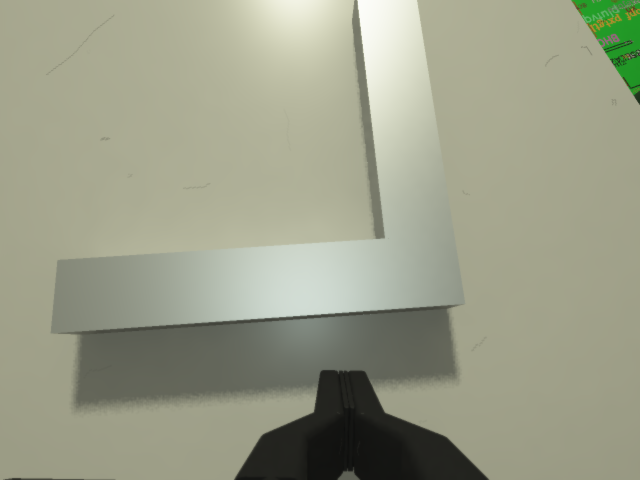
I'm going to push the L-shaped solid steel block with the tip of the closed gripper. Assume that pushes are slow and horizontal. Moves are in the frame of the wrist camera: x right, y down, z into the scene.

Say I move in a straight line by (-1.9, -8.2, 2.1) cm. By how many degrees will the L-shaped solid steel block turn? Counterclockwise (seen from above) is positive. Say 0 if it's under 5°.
-11

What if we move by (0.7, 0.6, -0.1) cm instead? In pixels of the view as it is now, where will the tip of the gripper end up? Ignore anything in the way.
(364, 417)

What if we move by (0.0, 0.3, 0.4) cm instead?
(341, 399)
